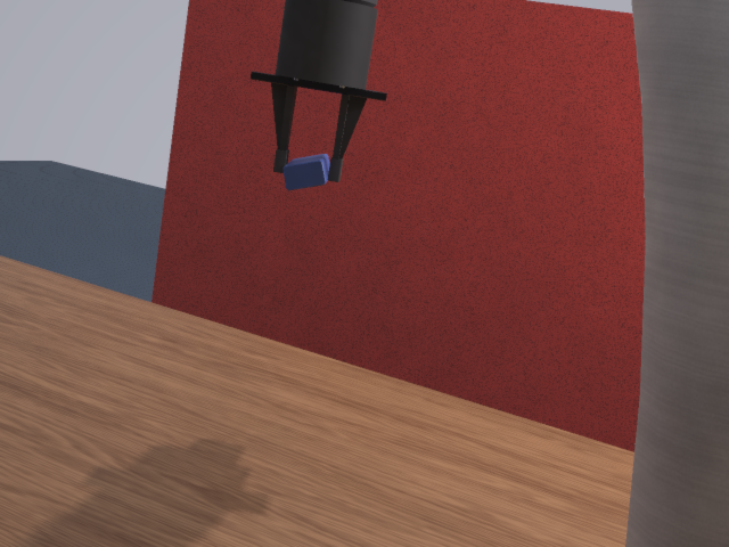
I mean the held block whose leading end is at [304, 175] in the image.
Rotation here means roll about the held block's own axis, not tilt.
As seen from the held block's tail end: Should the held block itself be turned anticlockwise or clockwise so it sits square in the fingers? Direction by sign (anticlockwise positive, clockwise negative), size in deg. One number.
19
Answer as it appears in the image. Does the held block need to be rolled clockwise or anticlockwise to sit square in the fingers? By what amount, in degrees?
19° clockwise
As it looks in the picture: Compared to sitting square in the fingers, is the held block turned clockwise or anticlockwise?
Anticlockwise
